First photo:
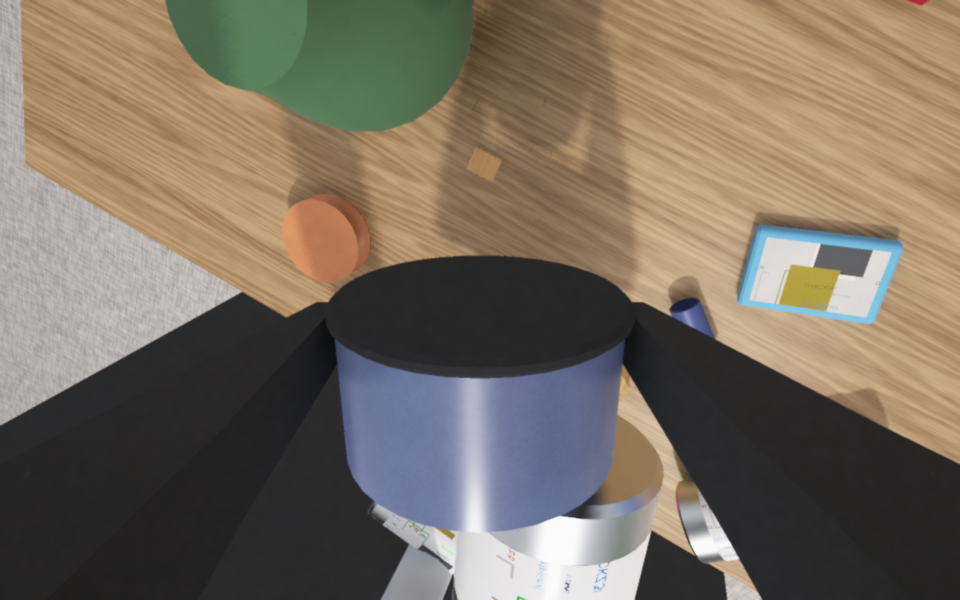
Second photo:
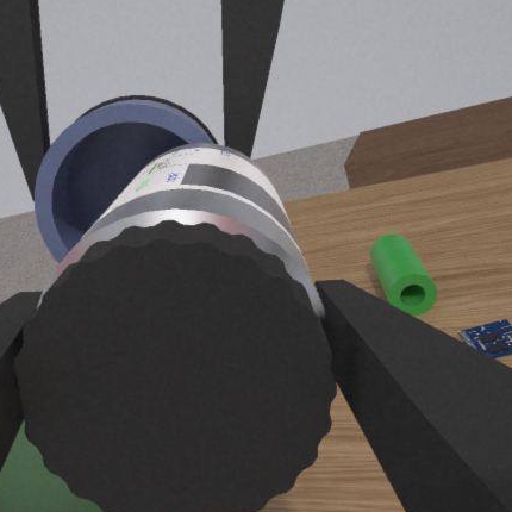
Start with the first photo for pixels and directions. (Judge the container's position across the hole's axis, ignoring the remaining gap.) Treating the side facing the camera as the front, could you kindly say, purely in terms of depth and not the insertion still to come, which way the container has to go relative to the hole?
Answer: Toward the front
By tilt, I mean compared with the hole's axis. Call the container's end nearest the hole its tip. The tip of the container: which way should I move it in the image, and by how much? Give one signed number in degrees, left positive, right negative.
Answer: 5°
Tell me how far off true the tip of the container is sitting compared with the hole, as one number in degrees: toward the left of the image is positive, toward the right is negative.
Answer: -5°
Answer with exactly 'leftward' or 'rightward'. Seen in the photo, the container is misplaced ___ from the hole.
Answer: rightward
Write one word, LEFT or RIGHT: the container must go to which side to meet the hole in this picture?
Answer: LEFT
